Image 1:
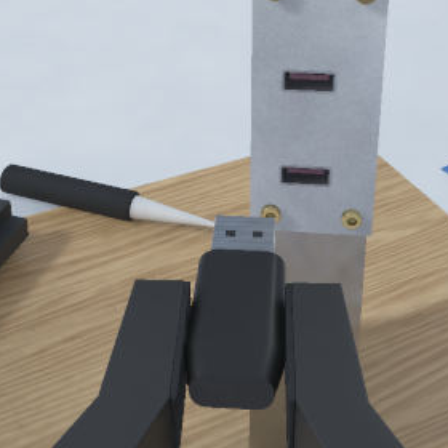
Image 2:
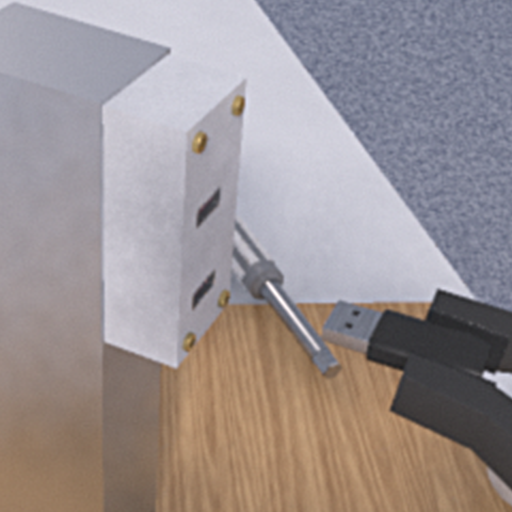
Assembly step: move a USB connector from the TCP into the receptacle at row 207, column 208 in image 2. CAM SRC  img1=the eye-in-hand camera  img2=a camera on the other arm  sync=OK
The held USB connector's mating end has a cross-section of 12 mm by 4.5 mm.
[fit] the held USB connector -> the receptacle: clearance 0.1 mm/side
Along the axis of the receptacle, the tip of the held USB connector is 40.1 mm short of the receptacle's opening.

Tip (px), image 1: (245, 225)
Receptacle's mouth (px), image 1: (308, 81)
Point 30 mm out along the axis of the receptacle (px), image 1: (308, 148)
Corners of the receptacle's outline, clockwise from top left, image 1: (284, 72), (334, 74), (333, 91), (283, 89)
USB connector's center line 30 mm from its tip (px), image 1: (235, 342)
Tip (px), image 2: (329, 319)
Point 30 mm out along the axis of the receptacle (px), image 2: (315, 242)
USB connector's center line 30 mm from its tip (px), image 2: (446, 355)
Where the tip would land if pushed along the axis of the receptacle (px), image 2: (184, 269)
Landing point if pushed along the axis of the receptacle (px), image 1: (259, 122)

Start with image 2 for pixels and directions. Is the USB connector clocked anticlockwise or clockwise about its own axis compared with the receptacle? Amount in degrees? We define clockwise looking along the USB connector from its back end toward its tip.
0 degrees

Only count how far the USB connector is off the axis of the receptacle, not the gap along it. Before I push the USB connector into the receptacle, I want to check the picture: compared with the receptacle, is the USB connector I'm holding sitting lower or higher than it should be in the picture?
lower

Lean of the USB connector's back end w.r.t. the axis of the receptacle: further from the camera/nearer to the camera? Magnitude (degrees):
Further, 1 degree

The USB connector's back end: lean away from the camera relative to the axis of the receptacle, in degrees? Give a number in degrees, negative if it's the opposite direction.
+1

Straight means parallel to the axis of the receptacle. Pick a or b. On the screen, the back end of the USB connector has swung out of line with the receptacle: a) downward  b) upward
b

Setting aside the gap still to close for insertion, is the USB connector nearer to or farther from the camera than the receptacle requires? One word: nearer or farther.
nearer

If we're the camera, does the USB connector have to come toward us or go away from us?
away from us
